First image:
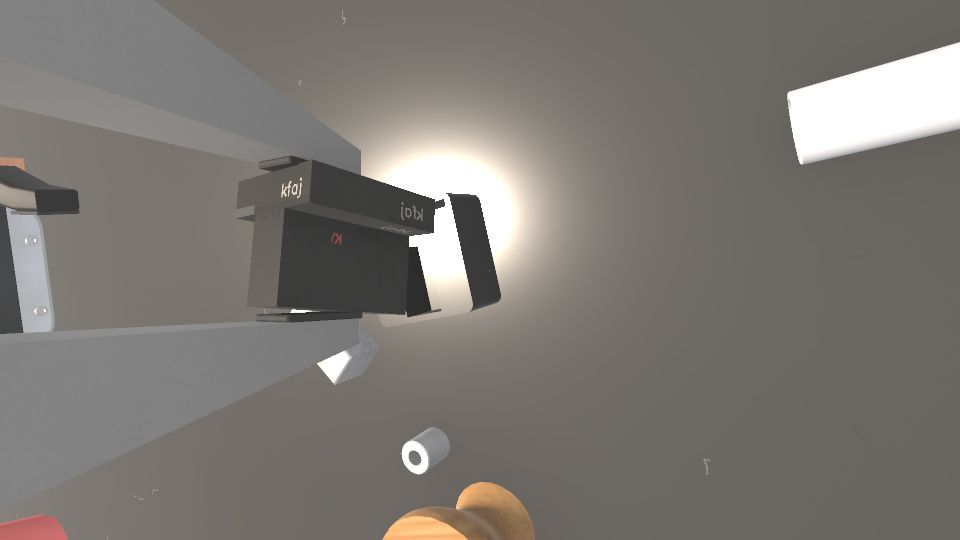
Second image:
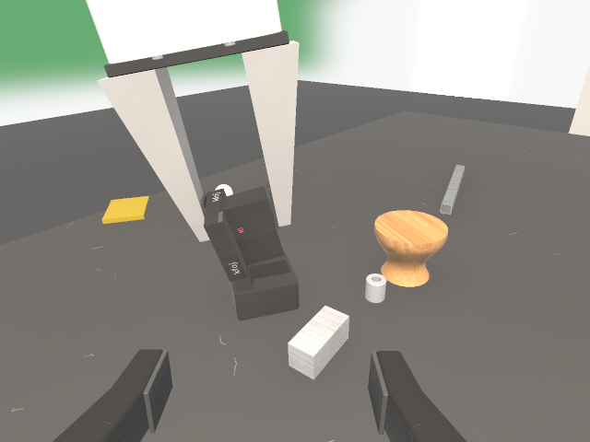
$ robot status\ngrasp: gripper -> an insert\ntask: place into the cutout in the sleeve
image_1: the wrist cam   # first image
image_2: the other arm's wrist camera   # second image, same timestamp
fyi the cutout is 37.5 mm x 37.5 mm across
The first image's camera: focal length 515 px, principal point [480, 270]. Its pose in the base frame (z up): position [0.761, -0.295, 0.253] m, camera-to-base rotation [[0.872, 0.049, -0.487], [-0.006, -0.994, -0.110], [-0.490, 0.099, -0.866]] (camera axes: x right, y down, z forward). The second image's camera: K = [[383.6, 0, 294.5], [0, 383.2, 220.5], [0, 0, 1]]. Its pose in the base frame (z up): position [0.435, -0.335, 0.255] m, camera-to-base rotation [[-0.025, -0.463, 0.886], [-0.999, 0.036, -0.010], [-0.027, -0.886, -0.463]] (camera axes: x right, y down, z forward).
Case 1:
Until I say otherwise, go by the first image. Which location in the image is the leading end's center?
[392, 259]
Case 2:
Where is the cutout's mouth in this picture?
[412, 263]
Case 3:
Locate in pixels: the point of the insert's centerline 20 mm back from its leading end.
[344, 251]
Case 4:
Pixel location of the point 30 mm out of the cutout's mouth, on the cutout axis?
[354, 271]
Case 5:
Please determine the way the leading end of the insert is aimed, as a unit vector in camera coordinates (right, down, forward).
[0.61, 0.11, 0.78]
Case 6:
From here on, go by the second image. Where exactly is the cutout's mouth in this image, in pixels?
[261, 271]
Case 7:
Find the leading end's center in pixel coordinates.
[256, 255]
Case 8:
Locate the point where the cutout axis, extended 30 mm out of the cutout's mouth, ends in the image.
[258, 232]
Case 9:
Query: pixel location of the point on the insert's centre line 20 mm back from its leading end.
[247, 232]
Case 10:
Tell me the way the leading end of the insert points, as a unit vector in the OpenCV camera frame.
[0.22, 0.77, 0.59]
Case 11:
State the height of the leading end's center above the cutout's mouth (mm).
12.2 mm
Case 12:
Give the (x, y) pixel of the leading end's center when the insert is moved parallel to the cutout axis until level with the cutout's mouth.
[258, 270]
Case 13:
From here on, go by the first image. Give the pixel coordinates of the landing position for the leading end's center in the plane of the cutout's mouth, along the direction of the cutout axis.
[414, 257]
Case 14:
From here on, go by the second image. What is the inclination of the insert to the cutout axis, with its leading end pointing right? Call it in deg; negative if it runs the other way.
13
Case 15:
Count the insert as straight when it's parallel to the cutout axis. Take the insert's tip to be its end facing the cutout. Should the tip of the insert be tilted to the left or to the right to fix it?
The tip should be tilted to the left.
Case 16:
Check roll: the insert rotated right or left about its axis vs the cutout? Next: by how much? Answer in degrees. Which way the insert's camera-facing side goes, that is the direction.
Left, 8 degrees
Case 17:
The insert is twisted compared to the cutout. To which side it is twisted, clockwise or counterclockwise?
Clockwise
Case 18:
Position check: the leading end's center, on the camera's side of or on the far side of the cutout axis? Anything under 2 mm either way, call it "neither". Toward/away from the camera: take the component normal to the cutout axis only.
neither
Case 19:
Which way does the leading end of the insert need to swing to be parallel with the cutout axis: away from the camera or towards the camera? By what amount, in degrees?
Towards, 8 degrees
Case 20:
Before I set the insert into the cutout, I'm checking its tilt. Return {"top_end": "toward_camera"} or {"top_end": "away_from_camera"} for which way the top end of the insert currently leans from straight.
{"top_end": "toward_camera"}
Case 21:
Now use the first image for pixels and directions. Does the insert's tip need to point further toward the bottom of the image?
No
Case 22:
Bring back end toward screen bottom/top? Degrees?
Toward screen bottom, 13°
